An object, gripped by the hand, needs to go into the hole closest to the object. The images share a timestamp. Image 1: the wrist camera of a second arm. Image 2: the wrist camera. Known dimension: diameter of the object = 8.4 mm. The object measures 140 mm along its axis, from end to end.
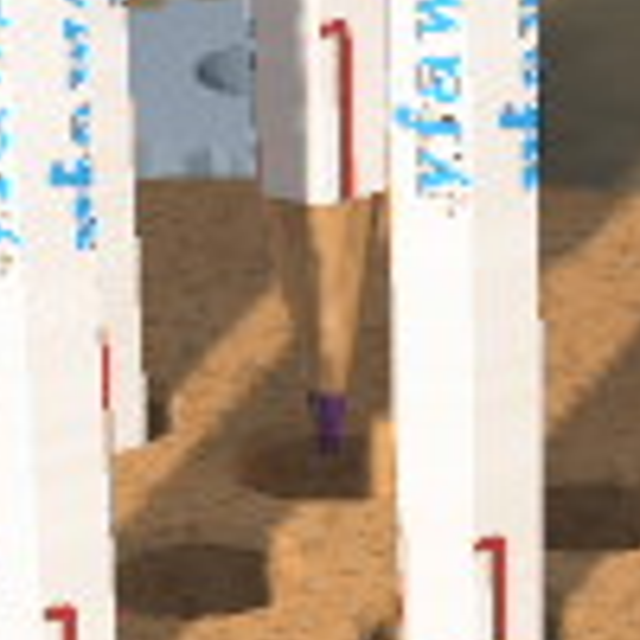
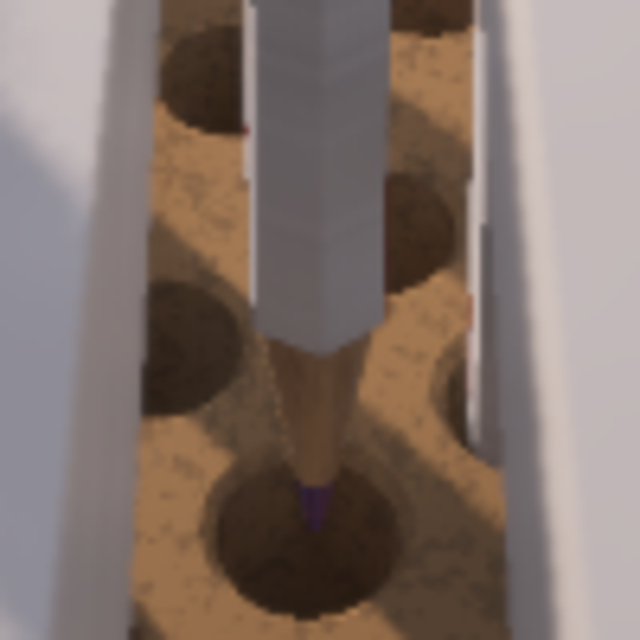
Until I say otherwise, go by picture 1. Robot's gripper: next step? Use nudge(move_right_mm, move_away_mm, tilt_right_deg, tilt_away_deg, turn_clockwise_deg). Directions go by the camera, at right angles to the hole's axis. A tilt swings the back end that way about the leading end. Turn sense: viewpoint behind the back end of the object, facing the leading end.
nudge(0.2, -0.4, 0, 0, 0)
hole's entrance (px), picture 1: (332, 458)
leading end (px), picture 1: (328, 453)
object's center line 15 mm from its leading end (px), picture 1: (321, 207)
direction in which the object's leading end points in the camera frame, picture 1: [-0.02, 0.89, 0.46]
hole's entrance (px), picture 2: (307, 526)
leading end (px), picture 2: (315, 524)
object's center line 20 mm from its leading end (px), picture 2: (316, 249)
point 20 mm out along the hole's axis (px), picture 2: (306, 251)
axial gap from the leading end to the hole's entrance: 0 mm
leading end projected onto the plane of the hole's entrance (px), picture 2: (315, 526)
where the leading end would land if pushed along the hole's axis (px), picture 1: (328, 455)
